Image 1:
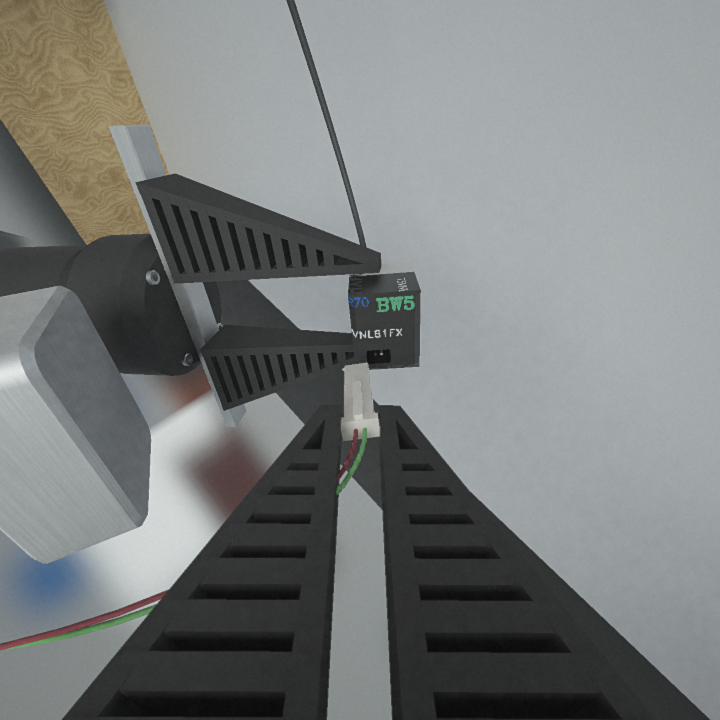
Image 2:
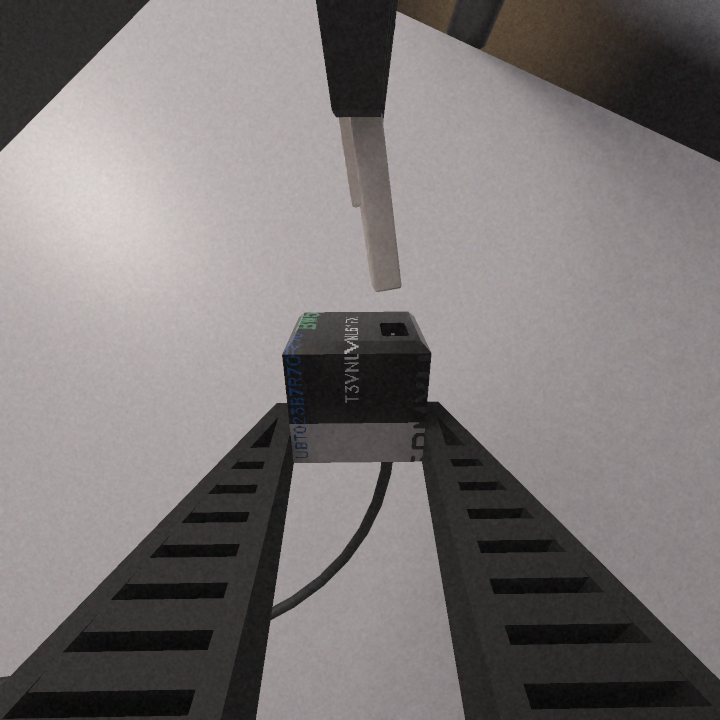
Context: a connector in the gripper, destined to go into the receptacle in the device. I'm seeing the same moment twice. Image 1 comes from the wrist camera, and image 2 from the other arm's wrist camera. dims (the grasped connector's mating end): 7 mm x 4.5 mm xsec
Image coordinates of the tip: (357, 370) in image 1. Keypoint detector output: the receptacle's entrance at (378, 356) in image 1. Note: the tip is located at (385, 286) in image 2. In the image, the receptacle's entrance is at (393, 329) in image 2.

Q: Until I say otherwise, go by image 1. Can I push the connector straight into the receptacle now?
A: Not yet. Swing the connector's back end 2.3° left and 8.8° to the far side, pivoting on its tip. Turn it 3.5° clockwise, as seen from its back end. Move the connector 6.8 mm right and 2.1 mm to the far side. Then guide it straight in.
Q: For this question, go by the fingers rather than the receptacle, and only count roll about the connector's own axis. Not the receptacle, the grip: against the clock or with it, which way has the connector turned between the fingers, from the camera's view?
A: against
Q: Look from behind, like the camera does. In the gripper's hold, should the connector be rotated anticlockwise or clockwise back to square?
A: It should be rotated clockwise by 8.3 degrees.
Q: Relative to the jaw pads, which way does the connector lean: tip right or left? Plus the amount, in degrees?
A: Left, 2.0°
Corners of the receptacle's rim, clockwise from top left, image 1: (366, 350), (390, 349), (391, 362), (367, 364)
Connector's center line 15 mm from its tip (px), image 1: (358, 396)
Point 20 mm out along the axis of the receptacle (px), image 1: (381, 396)
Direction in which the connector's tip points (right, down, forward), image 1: [-0.03, -0.42, 0.91]
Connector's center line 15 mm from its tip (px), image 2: (373, 192)
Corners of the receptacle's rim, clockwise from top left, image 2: (379, 322), (404, 322), (409, 336), (381, 336)
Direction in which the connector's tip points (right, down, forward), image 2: [0.16, 0.91, 0.38]
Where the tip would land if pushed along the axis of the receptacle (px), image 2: (384, 341)
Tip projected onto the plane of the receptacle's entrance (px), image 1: (357, 351)
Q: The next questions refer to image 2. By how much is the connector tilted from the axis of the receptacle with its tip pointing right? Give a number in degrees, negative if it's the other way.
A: 8.9
